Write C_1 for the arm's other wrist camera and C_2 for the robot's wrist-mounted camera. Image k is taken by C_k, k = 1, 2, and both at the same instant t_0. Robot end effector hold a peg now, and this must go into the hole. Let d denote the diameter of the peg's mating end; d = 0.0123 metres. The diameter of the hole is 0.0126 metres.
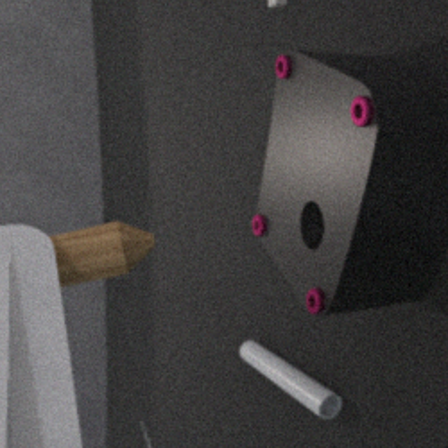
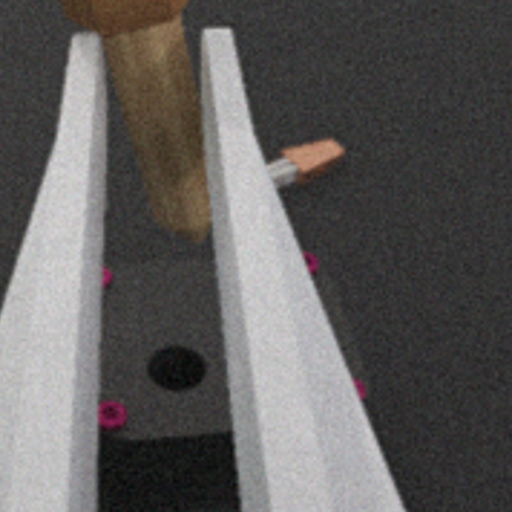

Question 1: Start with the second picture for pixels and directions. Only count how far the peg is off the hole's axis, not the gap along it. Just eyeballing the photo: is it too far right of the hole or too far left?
It's too far right.

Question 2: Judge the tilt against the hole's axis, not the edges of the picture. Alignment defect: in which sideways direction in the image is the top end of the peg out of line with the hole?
Left

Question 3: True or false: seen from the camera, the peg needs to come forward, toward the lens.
False
